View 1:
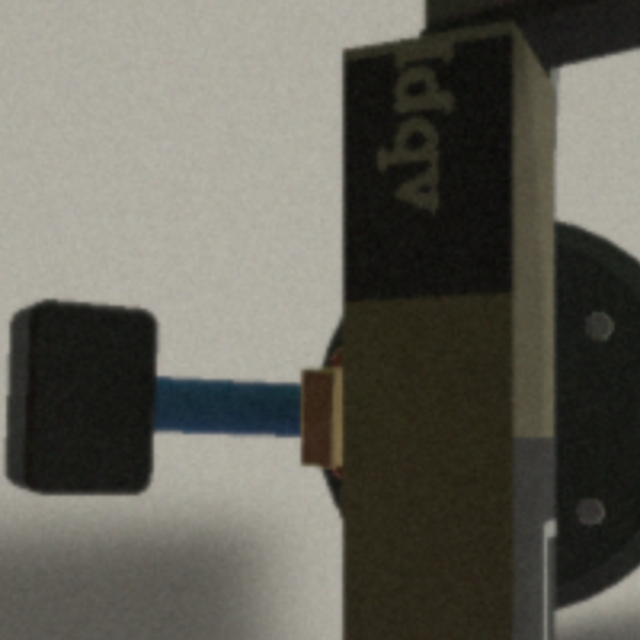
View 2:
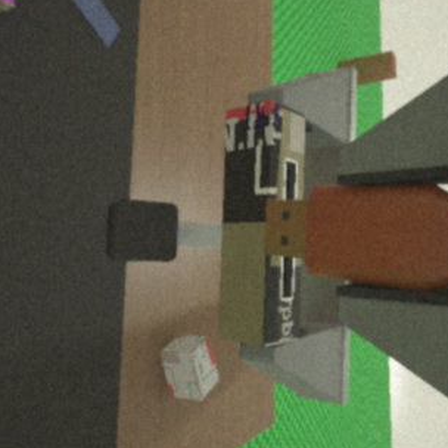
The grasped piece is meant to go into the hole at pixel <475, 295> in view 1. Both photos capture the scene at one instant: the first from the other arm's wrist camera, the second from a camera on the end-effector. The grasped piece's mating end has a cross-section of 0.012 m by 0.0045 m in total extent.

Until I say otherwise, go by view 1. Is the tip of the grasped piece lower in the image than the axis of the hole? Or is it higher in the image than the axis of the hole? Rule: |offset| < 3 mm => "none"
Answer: lower
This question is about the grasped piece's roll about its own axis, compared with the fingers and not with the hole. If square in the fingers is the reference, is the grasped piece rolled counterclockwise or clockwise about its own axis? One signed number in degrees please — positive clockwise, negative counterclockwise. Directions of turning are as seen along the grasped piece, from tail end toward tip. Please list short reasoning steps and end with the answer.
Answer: Across its tip, its midline runs from [316, 467] to [317, 368]
Square in the fingers, that would run from [316, 467] to [317, 368]
So it's rolled about 0°
So: 0
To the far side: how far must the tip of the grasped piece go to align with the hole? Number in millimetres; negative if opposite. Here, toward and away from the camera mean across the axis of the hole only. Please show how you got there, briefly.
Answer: View 1: tip at [316, 418], hole at [475, 295]
View 2: tip at [271, 226], hole at [287, 275]
Let g be the gap along the axis, d the offset away from view 1's camera, and s the offset downward in view 1
s ≈ 16.6 mm
In view 1 it looks -10.5 mm out along the axis: 0.29 g - 0.92 d + 0.26 s = -10.5
In view 2 it looks -4.4 mm out along the axis: 0.8 g - 0.58 d - 0.16 s = -4.4
Solving: g = 12.3 mm, d = 20.0 mm
So: -20.0
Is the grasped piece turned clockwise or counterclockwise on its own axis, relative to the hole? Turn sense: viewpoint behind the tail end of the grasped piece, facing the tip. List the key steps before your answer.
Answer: Across its tip, its midline runs from [316, 467] to [317, 368]
Matched to the hole, that would run from [318, 467] to [315, 368]
So it's rolled about 3° counterclockwise
So: counterclockwise
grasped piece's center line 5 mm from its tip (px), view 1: [332, 416]
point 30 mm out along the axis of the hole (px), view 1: [536, 325]
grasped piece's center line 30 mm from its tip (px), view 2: [398, 236]
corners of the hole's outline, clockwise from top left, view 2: [283, 253], [293, 253], [292, 297], [281, 298]
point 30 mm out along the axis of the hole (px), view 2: [389, 282]
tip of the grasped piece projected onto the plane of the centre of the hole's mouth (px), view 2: [230, 227]
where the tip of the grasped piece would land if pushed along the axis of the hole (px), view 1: [271, 416]
